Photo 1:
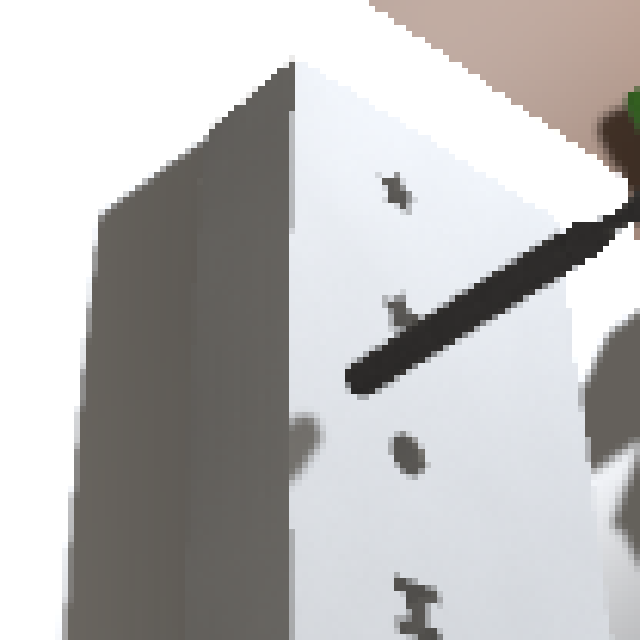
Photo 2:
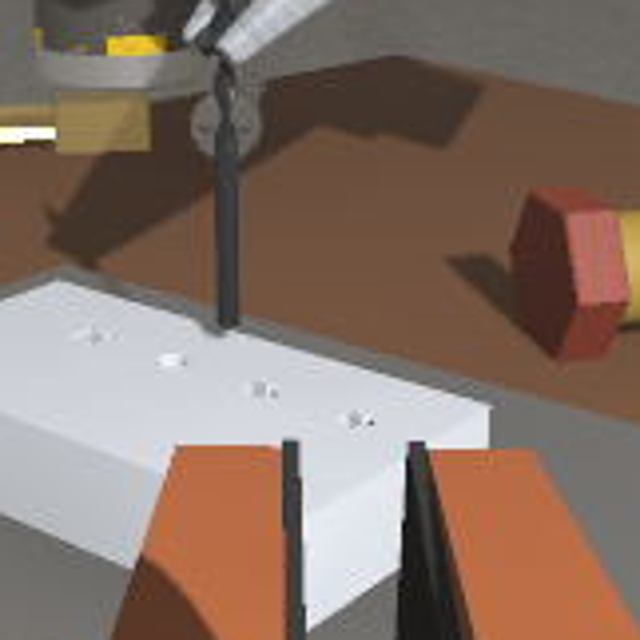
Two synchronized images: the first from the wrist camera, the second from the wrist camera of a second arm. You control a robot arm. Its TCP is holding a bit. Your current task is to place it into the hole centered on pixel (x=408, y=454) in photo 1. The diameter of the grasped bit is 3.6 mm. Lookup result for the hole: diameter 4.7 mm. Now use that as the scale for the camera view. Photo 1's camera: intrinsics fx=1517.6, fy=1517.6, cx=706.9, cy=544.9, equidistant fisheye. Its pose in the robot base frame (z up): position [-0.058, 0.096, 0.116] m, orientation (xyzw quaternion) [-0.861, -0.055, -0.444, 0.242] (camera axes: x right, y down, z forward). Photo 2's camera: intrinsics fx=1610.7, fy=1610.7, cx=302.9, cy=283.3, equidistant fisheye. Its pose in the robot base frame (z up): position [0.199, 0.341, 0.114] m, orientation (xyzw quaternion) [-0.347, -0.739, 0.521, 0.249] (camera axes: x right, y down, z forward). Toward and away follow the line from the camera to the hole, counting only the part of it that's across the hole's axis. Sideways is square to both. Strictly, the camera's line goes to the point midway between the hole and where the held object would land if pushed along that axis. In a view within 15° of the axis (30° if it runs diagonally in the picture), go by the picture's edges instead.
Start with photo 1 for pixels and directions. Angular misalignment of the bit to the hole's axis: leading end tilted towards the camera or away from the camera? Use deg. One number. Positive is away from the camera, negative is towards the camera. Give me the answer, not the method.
+0.3
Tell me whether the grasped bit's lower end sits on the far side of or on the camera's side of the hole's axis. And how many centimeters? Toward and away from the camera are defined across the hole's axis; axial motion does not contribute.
0.59 cm to the camera's side
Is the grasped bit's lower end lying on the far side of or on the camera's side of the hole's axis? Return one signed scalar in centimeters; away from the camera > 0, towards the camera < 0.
-0.59
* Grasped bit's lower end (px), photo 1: [355, 382]
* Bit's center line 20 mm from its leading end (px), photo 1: [502, 290]
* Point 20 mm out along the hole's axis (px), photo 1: [551, 370]
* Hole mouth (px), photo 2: [172, 361]
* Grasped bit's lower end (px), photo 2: [228, 325]
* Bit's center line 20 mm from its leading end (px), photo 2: [226, 203]
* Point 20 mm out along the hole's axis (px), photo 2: [169, 238]
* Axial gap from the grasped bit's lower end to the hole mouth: 0.36 cm
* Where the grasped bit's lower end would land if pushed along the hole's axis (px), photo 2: [228, 346]
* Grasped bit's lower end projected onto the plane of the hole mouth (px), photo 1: [332, 398]
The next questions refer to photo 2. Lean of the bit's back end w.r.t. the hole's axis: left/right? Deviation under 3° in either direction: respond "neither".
neither
